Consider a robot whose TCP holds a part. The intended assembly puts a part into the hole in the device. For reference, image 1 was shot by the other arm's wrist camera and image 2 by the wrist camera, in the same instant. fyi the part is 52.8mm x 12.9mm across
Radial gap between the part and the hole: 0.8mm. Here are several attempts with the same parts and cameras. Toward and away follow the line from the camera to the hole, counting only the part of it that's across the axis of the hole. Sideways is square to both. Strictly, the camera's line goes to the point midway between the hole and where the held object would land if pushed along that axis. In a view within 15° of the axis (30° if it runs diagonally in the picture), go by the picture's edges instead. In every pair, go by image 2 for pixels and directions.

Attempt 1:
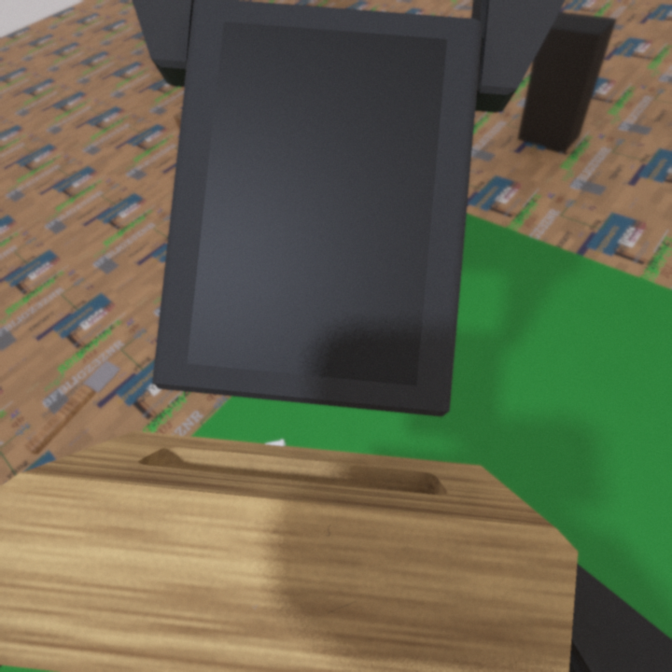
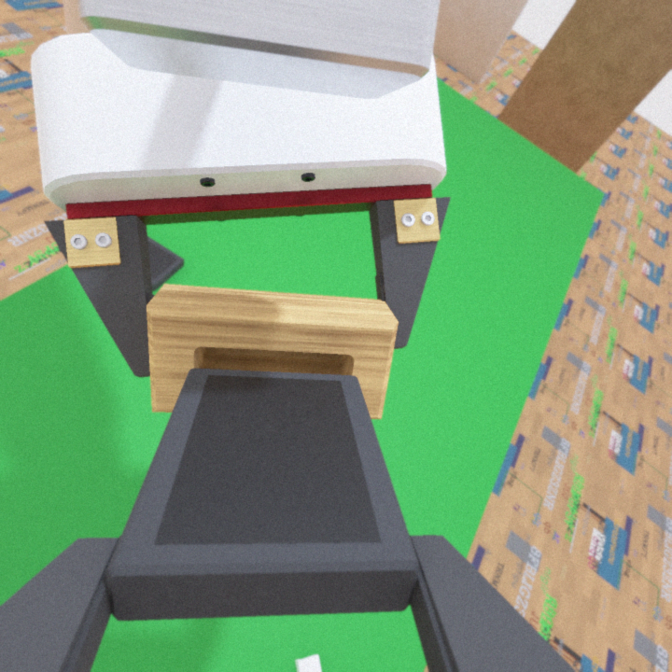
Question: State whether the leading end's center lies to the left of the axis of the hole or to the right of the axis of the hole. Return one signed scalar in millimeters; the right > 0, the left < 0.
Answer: 0.0

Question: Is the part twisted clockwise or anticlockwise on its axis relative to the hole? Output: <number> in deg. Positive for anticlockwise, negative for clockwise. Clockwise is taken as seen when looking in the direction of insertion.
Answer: 0.0

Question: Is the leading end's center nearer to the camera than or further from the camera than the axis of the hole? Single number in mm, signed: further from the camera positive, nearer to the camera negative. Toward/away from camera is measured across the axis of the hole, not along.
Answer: 0.0

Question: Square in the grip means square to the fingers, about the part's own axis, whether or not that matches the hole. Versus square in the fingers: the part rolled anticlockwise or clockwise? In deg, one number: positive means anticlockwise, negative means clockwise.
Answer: 0.0

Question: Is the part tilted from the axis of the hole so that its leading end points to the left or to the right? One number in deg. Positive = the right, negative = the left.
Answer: 0.0

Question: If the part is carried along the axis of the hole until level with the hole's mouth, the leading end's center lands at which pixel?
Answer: [275, 369]

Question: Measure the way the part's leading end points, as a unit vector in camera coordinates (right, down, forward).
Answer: [-0.11, -0.39, 0.91]

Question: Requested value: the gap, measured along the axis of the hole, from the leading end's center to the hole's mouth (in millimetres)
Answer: 12.9

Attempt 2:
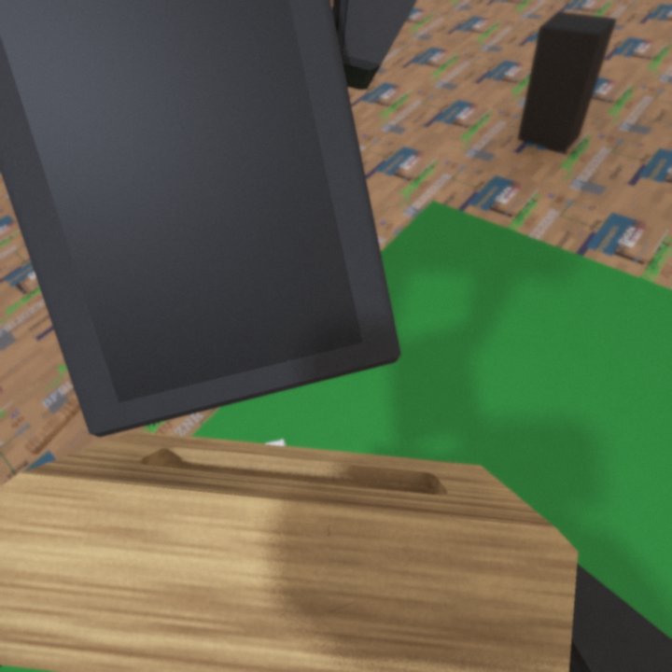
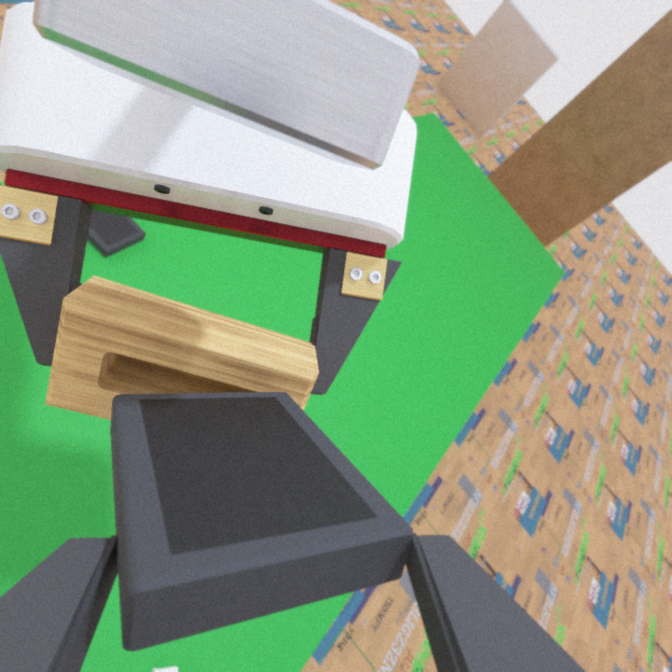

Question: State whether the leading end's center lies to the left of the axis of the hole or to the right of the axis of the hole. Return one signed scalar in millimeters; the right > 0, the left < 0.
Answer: 8.3

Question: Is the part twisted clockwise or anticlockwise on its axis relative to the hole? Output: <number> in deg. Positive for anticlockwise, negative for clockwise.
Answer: 8.3

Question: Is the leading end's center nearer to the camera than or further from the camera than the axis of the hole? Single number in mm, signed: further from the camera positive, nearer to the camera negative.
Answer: -4.4

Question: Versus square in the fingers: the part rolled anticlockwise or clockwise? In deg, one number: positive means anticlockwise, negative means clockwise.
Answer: -5.4

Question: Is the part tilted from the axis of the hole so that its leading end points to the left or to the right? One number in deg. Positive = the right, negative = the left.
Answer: -17.4

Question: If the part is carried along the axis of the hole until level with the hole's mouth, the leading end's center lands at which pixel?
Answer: [212, 387]

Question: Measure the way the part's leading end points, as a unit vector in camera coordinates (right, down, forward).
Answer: [-0.46, -0.28, 0.84]

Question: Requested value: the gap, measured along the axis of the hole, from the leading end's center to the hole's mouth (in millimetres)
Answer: 14.1
